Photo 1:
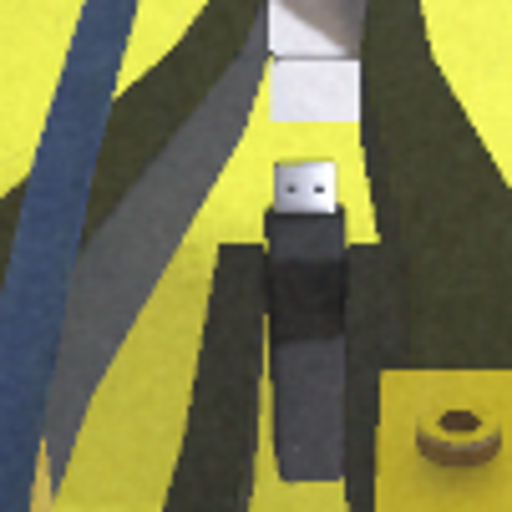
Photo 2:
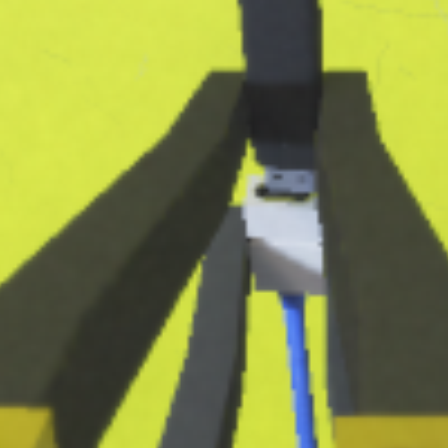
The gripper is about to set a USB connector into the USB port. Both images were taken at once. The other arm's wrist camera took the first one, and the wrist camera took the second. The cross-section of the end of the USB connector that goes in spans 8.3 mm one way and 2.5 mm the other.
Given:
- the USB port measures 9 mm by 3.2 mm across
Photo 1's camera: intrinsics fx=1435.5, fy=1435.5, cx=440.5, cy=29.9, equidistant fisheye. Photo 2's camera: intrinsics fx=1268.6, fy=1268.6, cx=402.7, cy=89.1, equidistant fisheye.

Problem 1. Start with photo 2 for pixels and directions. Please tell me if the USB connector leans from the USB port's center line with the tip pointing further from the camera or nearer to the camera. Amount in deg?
0°
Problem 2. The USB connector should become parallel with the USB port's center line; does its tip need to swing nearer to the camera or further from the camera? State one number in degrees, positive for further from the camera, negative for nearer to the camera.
0
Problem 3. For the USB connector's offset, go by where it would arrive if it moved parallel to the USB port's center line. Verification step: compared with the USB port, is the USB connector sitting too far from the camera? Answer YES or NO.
NO
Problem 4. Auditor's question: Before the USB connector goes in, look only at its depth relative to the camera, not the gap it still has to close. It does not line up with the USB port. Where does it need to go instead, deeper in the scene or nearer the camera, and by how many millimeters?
Deeper in the scene, 4 mm
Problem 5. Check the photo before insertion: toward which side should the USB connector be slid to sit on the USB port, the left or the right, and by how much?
The left, 1 mm
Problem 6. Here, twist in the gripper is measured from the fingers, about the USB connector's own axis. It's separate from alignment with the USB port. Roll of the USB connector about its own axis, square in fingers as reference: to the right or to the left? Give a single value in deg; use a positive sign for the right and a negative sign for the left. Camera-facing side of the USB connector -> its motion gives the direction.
-6
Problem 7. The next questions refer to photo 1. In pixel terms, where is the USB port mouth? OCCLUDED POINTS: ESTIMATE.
[318, 112]
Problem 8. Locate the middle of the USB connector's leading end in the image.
[304, 160]
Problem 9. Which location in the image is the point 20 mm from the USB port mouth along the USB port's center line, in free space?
[320, 252]
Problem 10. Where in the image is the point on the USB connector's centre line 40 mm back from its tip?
[310, 425]
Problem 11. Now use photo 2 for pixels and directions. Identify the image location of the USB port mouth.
[284, 192]
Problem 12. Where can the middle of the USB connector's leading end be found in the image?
[292, 186]
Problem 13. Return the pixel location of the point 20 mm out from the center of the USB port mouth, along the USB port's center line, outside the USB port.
[277, 102]
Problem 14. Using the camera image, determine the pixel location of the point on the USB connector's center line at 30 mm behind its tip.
[282, 40]
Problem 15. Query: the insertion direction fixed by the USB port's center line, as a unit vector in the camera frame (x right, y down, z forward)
[-0.02, 0.72, 0.69]
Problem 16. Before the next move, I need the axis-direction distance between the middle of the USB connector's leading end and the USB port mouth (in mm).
5 mm
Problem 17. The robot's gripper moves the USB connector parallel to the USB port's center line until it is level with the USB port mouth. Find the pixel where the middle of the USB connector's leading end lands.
[293, 208]
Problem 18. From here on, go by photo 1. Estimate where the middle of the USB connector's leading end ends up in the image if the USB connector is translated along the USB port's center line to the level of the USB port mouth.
[304, 121]
